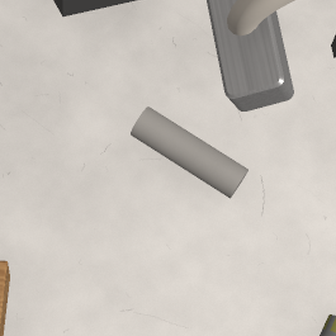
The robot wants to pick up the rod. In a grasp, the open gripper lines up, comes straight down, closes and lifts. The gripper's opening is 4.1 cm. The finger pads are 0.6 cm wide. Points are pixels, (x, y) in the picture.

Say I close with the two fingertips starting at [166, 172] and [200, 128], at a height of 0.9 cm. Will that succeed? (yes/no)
yes
